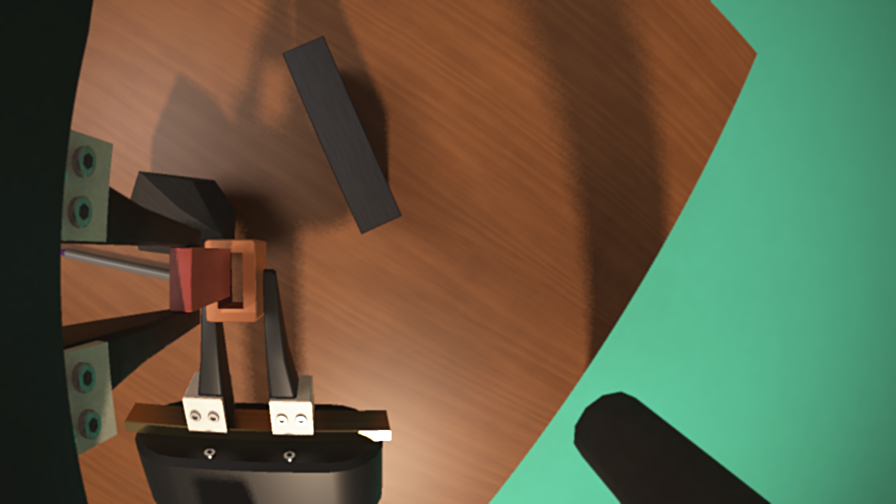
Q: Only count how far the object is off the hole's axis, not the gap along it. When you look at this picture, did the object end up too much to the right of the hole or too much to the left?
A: left
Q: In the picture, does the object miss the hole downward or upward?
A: It misses upward in the picture.
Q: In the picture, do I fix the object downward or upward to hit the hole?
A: Fix it downward in the picture.
